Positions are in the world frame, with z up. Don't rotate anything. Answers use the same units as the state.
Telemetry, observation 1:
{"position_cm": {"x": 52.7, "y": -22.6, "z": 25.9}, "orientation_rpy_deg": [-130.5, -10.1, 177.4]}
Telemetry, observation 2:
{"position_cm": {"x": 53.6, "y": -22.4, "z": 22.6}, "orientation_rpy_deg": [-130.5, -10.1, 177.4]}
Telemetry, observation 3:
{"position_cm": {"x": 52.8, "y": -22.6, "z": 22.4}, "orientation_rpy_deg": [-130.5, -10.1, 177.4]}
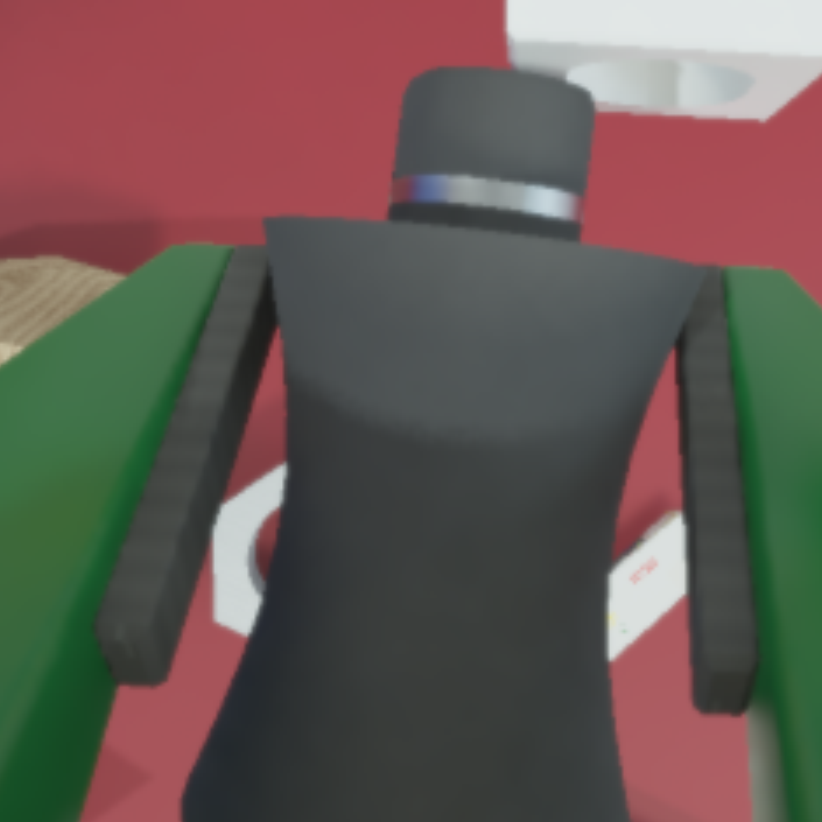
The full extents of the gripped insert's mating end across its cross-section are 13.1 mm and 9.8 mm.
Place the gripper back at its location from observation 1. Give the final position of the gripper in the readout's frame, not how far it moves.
{"x": 52.7, "y": -22.6, "z": 25.9}

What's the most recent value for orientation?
[-130.5, -10.1, 177.4]

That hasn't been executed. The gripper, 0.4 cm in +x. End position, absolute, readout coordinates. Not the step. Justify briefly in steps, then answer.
Now at {"x": 52.8, "y": -22.6, "z": 22.4}
Move by {"x": 0.4, "y": 0.0, "z": 0.0}
x: 52.8 + 0.4 = 53.2
y: -22.6 + 0.0 = -22.6
z: 22.4 + 0.0 = 22.4
Answer: {"x": 53.2, "y": -22.6, "z": 22.4}
